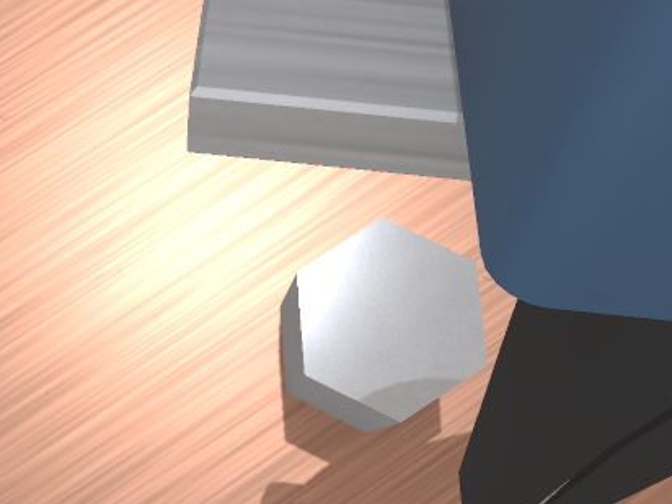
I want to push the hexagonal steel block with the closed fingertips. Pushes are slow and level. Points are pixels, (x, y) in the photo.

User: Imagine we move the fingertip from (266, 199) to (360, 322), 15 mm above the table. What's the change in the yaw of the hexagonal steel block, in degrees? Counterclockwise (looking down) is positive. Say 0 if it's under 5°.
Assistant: 0
